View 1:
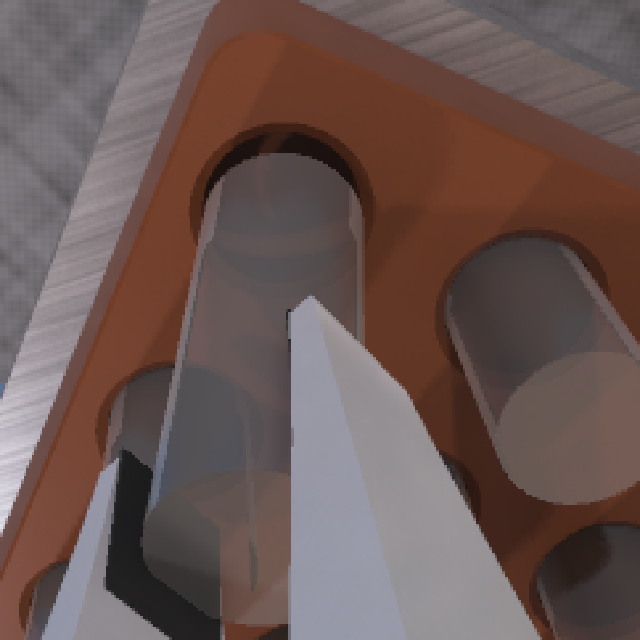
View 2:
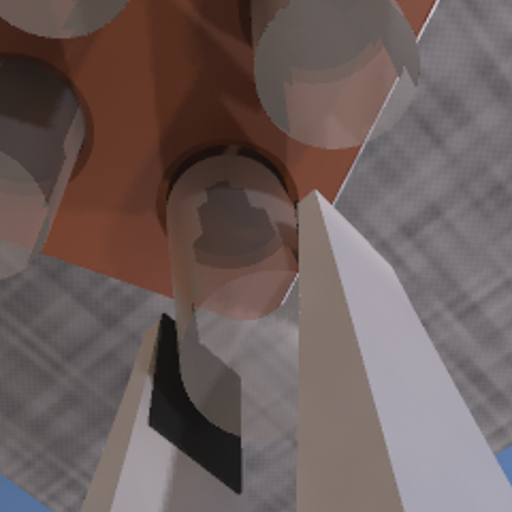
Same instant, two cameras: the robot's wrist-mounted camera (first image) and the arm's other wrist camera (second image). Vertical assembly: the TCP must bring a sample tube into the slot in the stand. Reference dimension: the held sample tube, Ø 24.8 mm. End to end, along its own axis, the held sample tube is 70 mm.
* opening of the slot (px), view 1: (282, 214)
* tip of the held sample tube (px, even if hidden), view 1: (283, 222)
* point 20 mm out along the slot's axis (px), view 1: (289, 263)
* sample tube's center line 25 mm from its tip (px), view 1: (275, 315)
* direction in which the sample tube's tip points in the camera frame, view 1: [0.06, -0.65, 0.76]
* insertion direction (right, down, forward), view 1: [-0.04, -0.51, 0.86]
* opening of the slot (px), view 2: (227, 206)
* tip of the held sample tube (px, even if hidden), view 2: (227, 214)
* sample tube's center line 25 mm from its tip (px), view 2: (239, 252)
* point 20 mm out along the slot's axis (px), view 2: (227, 252)
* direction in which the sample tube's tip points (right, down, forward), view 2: [-0.13, -0.35, 0.93]
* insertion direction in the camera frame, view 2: [-0.04, -0.51, 0.86]
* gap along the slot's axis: 3.6 mm
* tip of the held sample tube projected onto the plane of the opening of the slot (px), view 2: (227, 206)
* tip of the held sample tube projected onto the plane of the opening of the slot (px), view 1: (282, 214)
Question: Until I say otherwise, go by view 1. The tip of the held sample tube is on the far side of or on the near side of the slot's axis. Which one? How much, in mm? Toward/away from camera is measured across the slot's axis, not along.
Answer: 0.0 mm
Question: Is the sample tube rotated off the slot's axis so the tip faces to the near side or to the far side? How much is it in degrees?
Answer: near side, 9°
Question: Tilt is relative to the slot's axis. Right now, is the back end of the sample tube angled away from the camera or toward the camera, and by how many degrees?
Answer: Away from the camera, 9 degrees
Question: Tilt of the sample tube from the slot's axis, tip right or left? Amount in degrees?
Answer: right, 7°
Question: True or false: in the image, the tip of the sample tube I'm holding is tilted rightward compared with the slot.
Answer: True
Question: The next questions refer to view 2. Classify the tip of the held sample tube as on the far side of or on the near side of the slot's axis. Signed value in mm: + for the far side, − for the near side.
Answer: 0.0
